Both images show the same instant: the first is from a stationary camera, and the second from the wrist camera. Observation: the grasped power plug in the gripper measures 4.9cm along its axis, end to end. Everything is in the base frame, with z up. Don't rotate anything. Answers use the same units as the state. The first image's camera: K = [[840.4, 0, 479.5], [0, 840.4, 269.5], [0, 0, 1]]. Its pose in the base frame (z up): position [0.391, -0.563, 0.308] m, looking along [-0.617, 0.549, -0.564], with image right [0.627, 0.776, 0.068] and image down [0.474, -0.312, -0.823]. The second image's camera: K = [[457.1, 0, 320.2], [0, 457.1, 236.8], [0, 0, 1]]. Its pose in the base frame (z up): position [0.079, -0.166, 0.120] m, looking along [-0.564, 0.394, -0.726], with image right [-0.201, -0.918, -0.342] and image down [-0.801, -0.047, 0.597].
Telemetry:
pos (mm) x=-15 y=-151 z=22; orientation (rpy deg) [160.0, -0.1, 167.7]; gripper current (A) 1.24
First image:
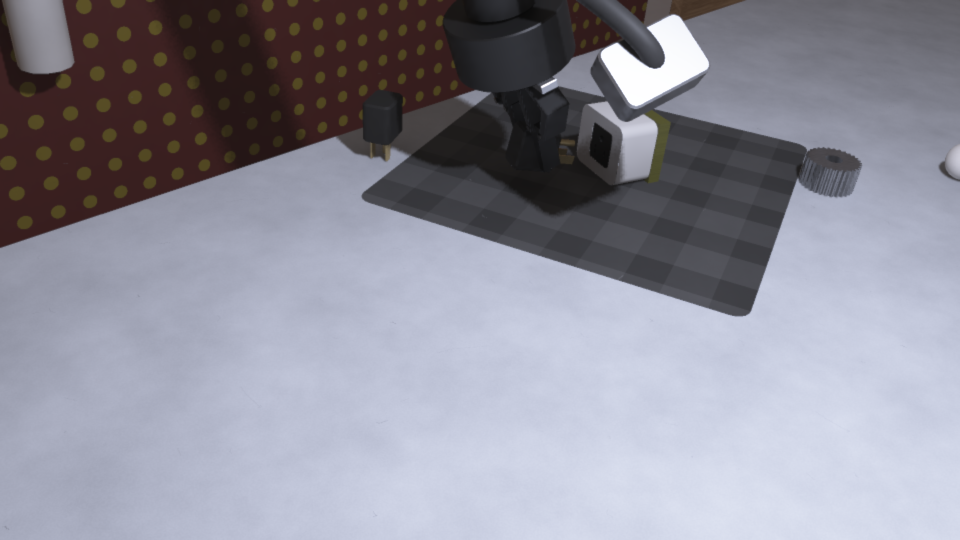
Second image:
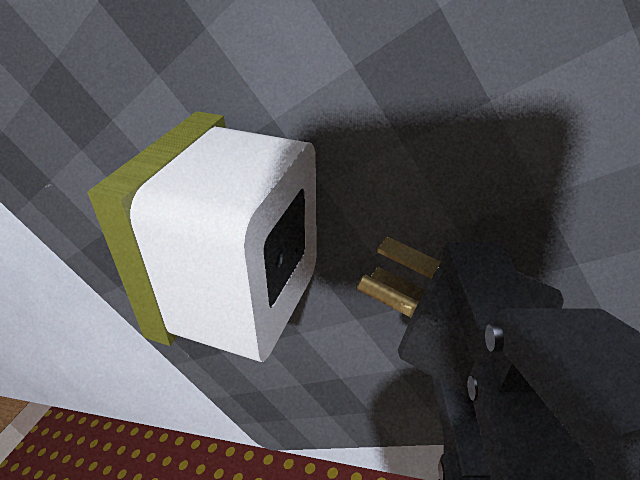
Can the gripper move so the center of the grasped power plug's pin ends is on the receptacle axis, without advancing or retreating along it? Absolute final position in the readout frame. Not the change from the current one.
x=-14 y=-151 z=23
